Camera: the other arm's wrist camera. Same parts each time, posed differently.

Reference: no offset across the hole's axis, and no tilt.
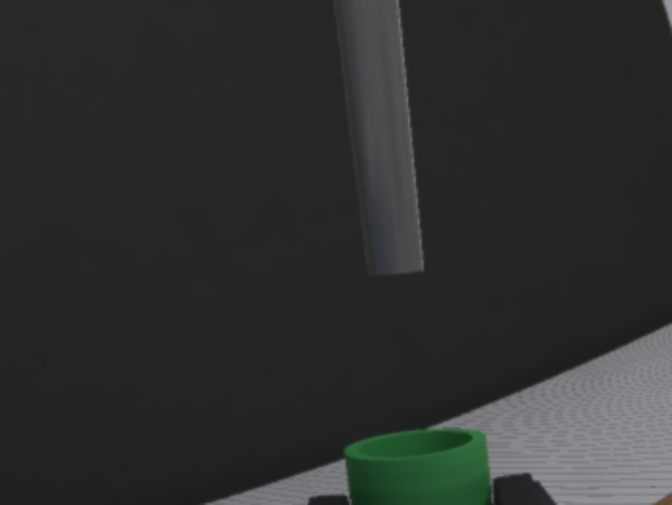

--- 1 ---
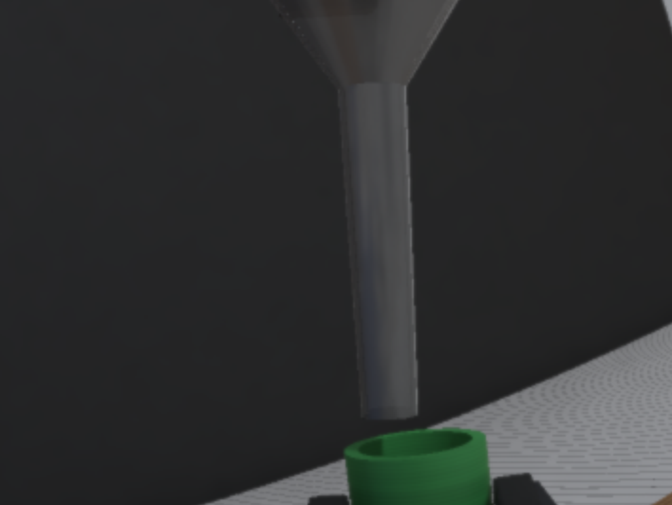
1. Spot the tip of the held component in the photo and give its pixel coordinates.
(389, 415)

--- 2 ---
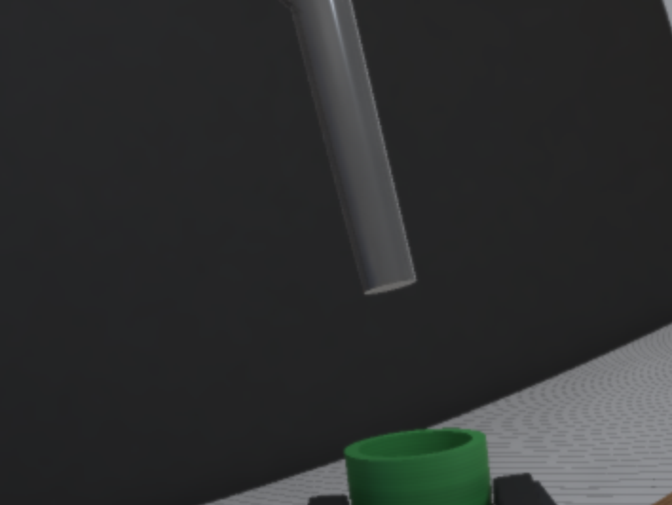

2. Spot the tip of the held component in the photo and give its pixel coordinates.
(390, 287)

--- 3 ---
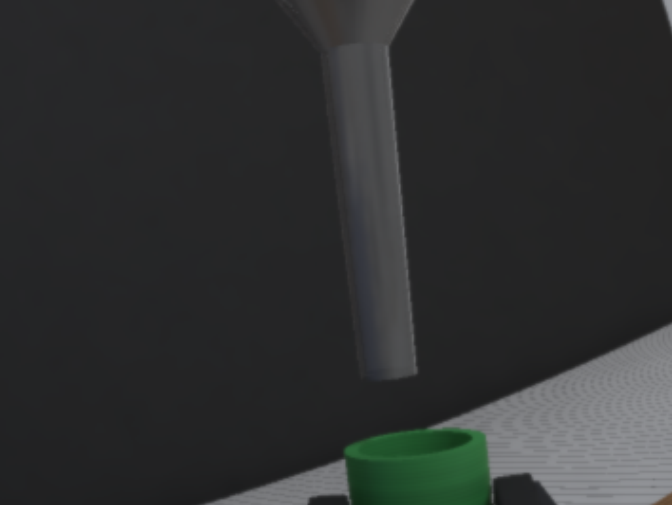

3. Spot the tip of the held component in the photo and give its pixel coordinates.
(388, 375)
